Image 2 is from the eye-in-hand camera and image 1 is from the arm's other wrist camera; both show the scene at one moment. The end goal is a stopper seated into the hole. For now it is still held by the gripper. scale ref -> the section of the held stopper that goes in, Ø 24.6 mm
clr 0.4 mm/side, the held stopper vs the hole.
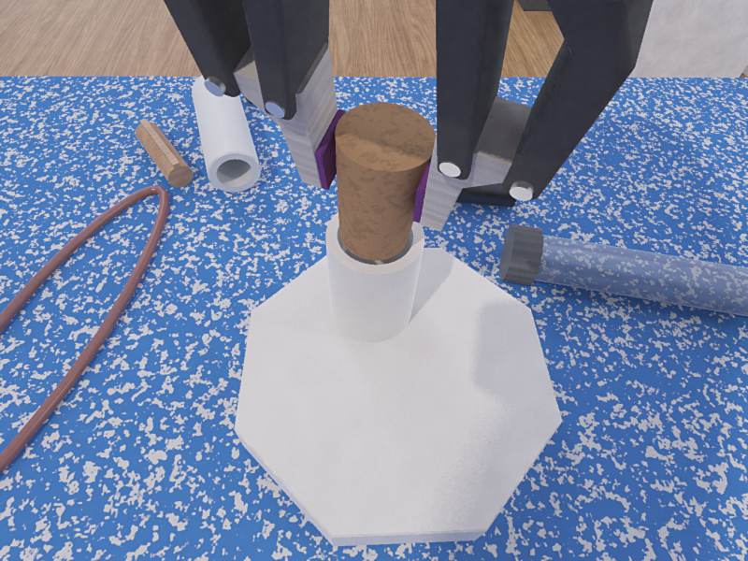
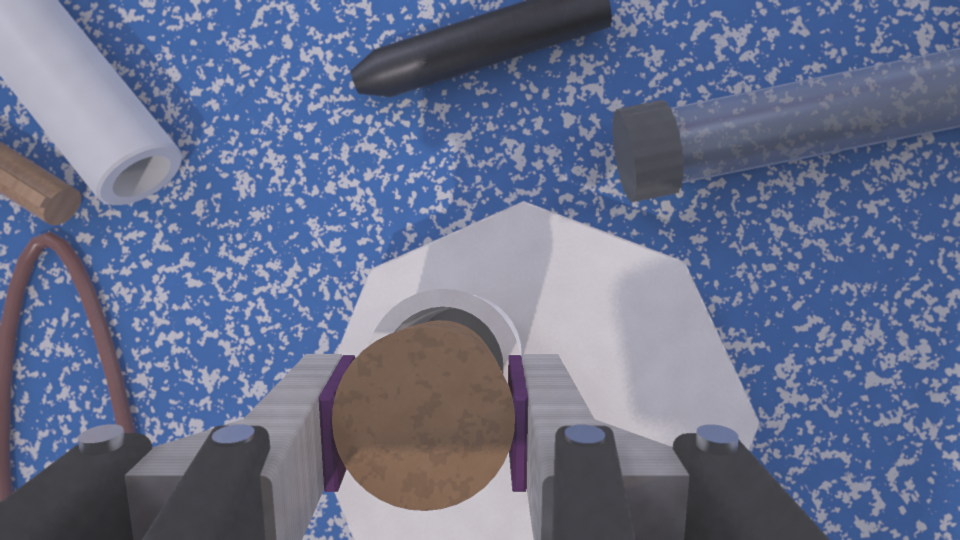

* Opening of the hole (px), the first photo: [375, 234]
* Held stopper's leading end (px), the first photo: [374, 231]
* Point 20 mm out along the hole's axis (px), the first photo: [378, 190]
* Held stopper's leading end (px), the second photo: [440, 375]
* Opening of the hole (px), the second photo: [442, 367]
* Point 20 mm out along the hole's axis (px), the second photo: [429, 377]
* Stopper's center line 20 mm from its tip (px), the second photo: [433, 393]
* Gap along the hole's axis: 2.8 mm
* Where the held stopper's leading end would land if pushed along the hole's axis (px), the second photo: [442, 374]
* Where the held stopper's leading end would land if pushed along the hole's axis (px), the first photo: [373, 237]
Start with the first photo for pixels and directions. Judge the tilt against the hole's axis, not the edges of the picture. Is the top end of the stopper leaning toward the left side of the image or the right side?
Right side
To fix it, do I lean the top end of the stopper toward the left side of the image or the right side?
Left side
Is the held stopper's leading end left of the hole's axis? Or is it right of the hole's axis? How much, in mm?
0.5 mm left
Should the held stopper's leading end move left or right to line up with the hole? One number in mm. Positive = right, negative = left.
0.5
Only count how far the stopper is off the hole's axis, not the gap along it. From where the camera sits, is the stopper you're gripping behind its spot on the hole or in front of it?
In front
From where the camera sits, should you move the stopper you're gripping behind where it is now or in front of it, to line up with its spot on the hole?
Behind
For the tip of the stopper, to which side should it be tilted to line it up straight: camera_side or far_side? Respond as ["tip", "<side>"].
["tip", "camera_side"]
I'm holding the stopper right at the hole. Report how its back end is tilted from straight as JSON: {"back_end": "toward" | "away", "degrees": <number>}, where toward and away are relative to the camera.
{"back_end": "toward", "degrees": 4.2}
